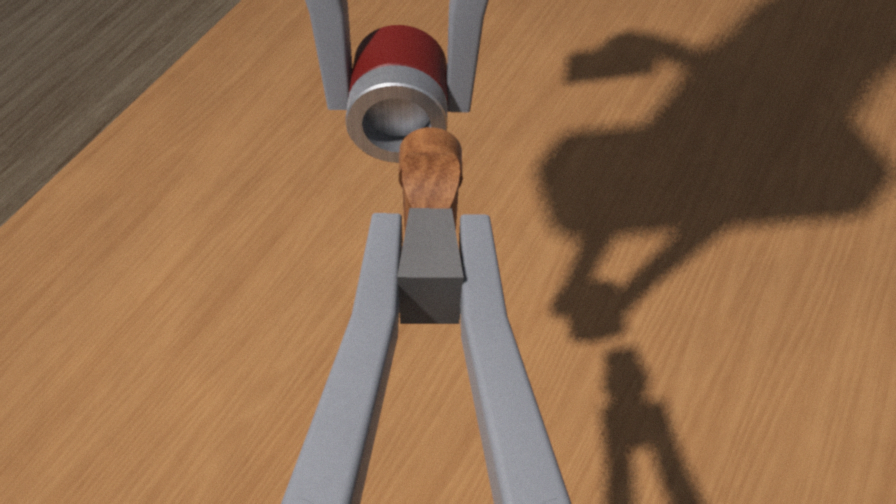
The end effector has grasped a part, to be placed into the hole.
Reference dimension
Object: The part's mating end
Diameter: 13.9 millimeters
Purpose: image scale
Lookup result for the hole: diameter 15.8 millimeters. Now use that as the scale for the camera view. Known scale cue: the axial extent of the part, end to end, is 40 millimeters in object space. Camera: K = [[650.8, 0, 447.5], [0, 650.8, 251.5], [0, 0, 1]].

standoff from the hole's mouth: 7.8 mm
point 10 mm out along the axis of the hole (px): (394, 155)
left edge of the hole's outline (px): (362, 124)
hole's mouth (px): (396, 126)
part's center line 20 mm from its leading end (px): (430, 219)
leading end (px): (430, 149)
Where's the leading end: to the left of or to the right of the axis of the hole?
right
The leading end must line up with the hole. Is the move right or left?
left
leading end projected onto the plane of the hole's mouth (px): (431, 126)
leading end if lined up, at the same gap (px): (395, 149)
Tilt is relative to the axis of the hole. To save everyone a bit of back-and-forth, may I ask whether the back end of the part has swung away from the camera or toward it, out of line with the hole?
Away
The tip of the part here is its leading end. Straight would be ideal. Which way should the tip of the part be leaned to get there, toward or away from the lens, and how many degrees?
Away from the lens, 4°
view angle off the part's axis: 46 degrees
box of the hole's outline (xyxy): [362, 98, 430, 152]
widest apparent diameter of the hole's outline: 69 px
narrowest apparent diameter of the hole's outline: 53 px
